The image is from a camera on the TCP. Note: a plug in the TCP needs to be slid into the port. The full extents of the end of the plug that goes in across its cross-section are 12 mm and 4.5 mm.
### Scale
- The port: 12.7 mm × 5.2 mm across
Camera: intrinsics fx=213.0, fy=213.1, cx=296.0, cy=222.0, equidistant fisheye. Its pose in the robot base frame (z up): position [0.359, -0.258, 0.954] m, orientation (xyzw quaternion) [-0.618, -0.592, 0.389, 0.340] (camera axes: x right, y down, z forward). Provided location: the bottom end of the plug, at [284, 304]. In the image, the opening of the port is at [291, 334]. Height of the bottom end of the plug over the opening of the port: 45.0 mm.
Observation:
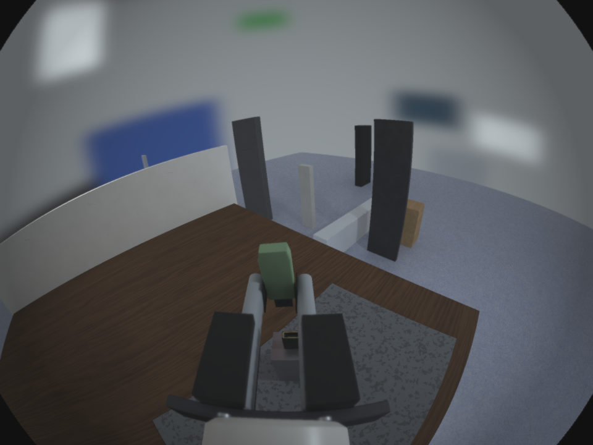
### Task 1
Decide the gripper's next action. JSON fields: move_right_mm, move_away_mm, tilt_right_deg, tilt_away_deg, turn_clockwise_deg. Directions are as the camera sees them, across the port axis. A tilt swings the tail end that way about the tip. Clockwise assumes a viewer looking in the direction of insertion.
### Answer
{"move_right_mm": 0.6, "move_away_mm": 2.7, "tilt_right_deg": 1, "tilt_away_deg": 5, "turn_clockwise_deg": 2}

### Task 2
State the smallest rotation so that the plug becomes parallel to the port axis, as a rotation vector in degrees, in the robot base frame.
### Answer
[0, -5, 0]

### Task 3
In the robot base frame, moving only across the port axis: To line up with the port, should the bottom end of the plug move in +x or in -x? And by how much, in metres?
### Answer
0.0027 m -x

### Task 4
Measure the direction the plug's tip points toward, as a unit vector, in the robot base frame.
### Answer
[-0.09, 0.00, -1.00]

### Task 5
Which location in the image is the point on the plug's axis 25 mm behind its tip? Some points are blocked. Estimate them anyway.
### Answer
[279, 281]

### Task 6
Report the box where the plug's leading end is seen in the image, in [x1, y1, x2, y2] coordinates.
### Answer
[275, 301, 293, 307]

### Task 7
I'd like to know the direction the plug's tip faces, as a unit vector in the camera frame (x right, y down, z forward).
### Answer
[0.08, 0.84, 0.54]

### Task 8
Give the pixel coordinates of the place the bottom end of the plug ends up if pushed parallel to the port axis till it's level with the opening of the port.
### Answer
[290, 337]

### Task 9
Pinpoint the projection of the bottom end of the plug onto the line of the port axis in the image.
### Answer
[284, 301]

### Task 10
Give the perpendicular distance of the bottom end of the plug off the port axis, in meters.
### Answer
0.0027
